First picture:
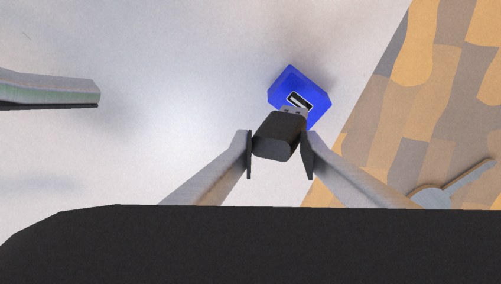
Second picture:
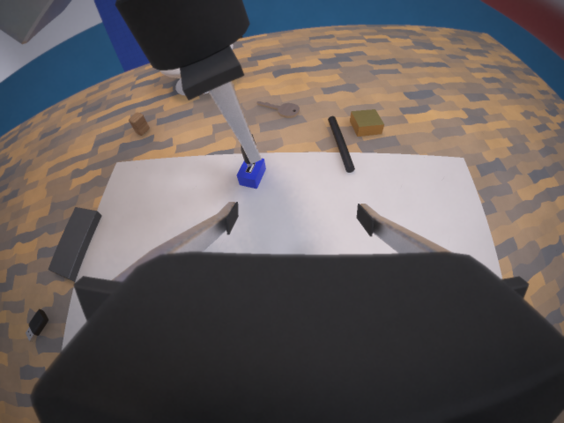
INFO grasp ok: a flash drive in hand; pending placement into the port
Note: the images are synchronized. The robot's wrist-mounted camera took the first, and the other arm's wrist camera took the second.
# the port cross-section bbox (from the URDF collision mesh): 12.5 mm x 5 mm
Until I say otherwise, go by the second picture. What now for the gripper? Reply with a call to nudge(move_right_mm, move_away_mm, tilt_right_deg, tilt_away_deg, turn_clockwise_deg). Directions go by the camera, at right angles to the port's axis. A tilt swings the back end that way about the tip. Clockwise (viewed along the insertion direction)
nudge(0.7, 3.4, -6, 20, 37)

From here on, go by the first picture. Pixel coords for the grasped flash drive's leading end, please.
(295, 110)

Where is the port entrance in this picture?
(299, 102)

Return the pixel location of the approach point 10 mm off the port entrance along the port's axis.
(301, 110)

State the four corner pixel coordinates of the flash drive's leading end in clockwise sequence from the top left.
(282, 104), (308, 108), (307, 117), (282, 113)

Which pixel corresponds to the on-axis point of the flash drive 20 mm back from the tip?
(282, 130)

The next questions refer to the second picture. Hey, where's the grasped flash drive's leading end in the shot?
(248, 160)

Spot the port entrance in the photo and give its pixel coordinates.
(250, 167)

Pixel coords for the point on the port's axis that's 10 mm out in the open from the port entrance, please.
(249, 160)

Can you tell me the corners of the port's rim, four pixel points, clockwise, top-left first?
(250, 161), (255, 162), (250, 172), (245, 171)

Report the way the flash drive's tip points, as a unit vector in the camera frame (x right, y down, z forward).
[-0.12, 0.23, 0.97]

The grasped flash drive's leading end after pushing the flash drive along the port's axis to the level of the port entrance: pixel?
(250, 170)

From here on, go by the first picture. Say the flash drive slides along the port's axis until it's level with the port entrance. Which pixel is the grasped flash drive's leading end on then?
(293, 100)
